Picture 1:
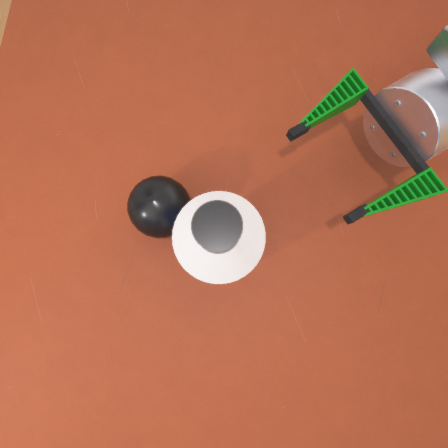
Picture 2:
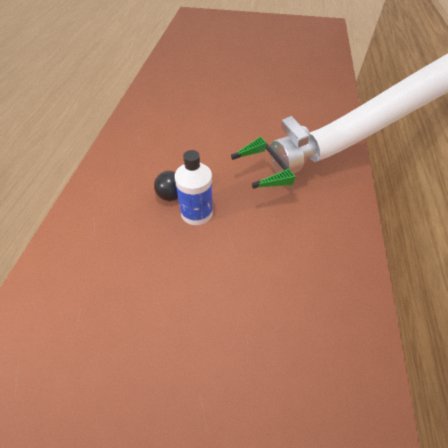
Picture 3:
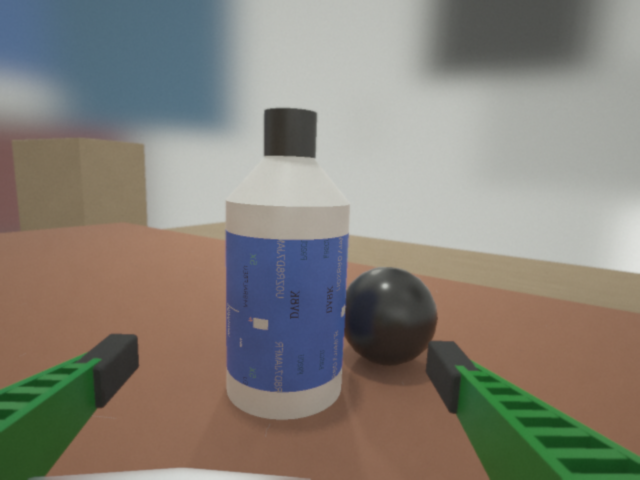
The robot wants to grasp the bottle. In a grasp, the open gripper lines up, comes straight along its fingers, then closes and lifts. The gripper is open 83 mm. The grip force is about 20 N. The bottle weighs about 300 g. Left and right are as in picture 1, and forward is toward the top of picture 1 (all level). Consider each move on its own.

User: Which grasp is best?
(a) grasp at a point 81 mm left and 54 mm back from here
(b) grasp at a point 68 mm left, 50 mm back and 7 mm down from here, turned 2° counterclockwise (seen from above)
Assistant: (a)

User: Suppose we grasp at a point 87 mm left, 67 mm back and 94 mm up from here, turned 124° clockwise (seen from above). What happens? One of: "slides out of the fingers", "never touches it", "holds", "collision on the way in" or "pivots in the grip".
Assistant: never touches it

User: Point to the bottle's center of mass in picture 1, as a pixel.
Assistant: (219, 242)

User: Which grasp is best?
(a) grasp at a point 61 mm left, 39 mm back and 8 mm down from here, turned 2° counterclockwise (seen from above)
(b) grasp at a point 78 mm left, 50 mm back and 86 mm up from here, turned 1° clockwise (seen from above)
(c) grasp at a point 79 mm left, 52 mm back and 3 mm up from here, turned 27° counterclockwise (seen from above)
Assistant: (c)

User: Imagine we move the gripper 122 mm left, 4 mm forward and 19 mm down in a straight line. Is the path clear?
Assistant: No.
